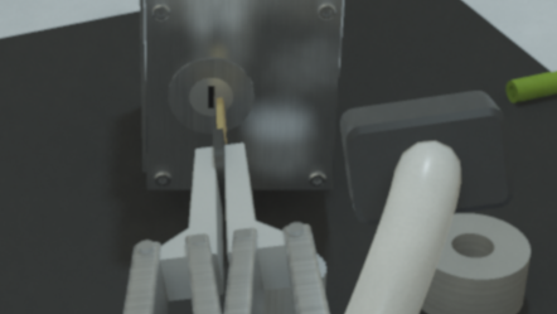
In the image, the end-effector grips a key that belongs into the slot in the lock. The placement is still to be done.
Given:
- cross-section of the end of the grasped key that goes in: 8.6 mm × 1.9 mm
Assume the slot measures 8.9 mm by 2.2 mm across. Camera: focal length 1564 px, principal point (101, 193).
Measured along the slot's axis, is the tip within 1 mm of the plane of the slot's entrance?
Yes
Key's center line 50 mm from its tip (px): (223, 187)
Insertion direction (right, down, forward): [0.05, -0.56, 0.83]
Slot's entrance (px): (211, 97)
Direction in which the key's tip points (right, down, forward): [0.05, -0.56, 0.83]

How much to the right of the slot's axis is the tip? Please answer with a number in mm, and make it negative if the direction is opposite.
3.2

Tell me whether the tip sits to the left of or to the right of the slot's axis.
Right

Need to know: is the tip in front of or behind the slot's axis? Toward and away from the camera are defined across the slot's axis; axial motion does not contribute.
Behind

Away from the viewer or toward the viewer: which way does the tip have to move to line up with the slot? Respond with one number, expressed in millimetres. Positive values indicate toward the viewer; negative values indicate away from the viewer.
2.9
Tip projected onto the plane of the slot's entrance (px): (221, 104)
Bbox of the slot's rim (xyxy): [207, 85, 214, 108]
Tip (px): (221, 104)
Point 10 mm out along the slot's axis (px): (211, 112)
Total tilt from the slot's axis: 0°
